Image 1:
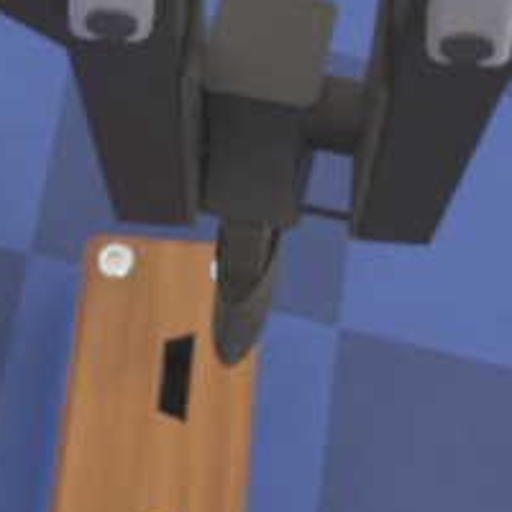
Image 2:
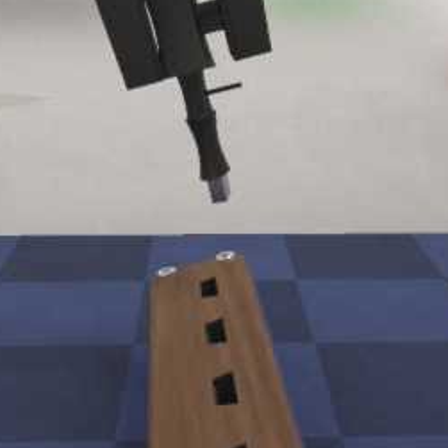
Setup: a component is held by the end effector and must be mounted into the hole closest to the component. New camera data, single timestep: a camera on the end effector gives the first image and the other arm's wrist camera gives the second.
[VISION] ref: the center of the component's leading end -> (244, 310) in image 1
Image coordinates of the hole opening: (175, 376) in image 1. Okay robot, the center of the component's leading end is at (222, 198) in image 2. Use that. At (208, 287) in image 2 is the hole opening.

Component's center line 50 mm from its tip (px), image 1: (265, 78)
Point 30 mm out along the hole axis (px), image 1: (170, 296)
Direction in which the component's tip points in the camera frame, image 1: [0.01, 0.50, 0.87]
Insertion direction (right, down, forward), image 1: [0.04, 0.39, 0.92]
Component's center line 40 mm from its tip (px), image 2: (182, 44)
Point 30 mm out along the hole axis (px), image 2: (178, 182)
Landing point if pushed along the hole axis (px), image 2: (242, 275)
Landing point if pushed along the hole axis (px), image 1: (241, 368)
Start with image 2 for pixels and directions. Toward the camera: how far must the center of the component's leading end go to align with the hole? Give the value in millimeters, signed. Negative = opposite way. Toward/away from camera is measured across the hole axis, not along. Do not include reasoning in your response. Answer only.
2.0
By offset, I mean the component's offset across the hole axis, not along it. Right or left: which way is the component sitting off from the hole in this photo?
right
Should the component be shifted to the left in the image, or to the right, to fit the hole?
It should be shifted to the left.
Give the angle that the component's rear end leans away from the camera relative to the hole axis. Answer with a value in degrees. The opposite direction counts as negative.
7.2
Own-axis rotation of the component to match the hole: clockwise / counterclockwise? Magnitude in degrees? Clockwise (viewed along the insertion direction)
Counterclockwise, 7.3°
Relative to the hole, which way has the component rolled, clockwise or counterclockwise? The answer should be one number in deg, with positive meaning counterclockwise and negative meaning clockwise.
-7.3
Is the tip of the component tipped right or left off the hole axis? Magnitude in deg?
Left, 1.1°
